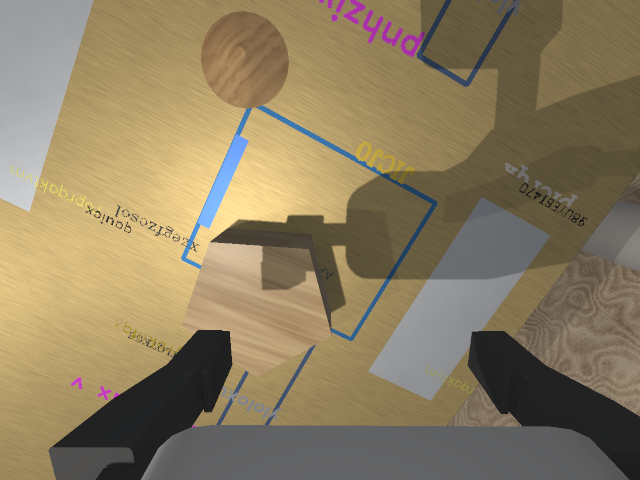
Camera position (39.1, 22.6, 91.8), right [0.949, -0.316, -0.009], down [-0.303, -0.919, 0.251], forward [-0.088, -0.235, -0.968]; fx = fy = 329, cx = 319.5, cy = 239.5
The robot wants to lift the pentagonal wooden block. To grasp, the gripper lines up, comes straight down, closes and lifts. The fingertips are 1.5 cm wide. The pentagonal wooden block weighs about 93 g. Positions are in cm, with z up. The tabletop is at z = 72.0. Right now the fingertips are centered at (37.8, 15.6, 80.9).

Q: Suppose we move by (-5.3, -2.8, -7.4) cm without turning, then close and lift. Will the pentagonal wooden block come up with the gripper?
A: No.

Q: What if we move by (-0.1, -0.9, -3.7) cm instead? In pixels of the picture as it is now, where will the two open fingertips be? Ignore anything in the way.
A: (257, 321) and (439, 322)

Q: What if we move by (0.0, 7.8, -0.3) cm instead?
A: (142, 142) and (415, 141)

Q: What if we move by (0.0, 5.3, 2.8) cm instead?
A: (124, 235) and (472, 234)

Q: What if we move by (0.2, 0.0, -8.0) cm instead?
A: (270, 272) and (416, 272)

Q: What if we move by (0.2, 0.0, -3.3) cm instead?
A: (254, 307) and (443, 307)

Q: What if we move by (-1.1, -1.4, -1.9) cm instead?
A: (231, 356) and (431, 356)

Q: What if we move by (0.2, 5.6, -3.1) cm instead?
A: (204, 193) and (413, 193)

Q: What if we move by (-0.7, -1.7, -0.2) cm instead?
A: (232, 384) and (458, 385)
